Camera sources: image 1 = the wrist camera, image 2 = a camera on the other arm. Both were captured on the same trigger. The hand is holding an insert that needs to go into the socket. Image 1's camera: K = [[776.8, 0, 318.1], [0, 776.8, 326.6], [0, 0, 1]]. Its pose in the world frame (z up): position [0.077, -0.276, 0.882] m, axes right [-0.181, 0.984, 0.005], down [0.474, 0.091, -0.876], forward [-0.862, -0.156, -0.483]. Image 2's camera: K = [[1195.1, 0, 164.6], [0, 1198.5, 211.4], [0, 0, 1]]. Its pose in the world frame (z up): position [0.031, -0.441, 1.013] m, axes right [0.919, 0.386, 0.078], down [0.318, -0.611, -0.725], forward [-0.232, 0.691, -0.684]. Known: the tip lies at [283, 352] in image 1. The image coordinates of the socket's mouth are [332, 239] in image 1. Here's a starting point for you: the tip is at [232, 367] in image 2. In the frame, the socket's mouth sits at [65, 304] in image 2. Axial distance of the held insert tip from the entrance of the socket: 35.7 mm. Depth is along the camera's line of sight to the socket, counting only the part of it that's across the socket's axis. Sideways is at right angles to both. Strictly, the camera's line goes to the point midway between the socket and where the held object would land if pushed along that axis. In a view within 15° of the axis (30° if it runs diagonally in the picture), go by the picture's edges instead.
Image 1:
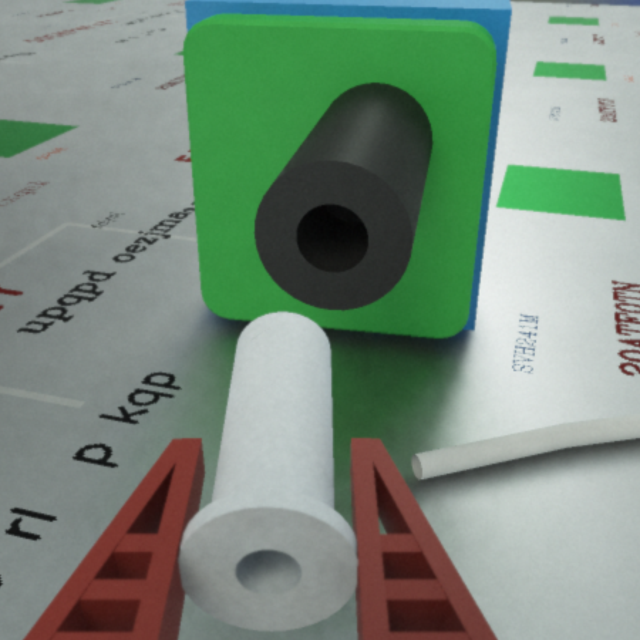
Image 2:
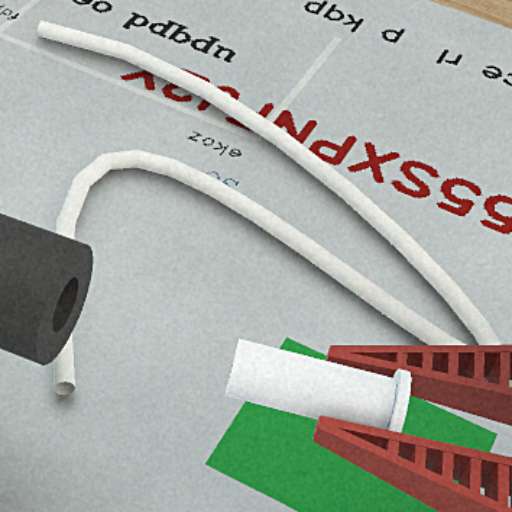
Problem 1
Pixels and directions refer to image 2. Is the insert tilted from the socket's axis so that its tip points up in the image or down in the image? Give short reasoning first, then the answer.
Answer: Tip at [232, 367]
30 mm back along its center line: [384, 406]
If it were straight, that would be at [381, 423]
The difference has a component of 17.0 px up in the image
At about 5.32 px/mm, that's 17.0 / 5.32 = 3.2 mm
Its back end leans asin(3.2 / 30) = 6° that way, so its tip points down in the image
Answer: down
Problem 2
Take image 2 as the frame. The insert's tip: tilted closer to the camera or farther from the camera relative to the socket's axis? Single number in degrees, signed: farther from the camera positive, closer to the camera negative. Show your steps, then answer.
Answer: If it were straight, the insert would be seen about 82° from end-on
It's seen about 91° from end-on
Its back end leans 91 - 82 = 9° farther from the camera, so its tip points closer to the camera
Answer: -9
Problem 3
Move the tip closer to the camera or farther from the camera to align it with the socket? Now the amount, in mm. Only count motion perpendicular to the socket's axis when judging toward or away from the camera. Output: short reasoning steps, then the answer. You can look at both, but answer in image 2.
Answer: Image 2: tip at [232, 367], socket at [65, 304]
Image 1: tip at [283, 352], socket at [332, 239]
Let g be the gap along the axis, d the offset away from image 2's camera, and s the offset downward in image 2
s ≈ 0.0 mm
In image 2 it looks 34.3 mm out along the axis: 0.96 g + 0.28 d = 34.3
In image 1 it looks 0.2 mm across the axis (right is positive): 0.87 d - 0.49 s = 0.2
Solving: g = 35.7 mm, d = 0.2 mm
Answer: closer, 0.2 mm
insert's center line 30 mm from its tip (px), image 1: [270, 544]
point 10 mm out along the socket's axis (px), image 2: [111, 321]
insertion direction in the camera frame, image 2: [-0.92, -0.32, 0.23]
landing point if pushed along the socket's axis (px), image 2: [65, 304]
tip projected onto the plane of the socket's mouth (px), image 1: [332, 239]
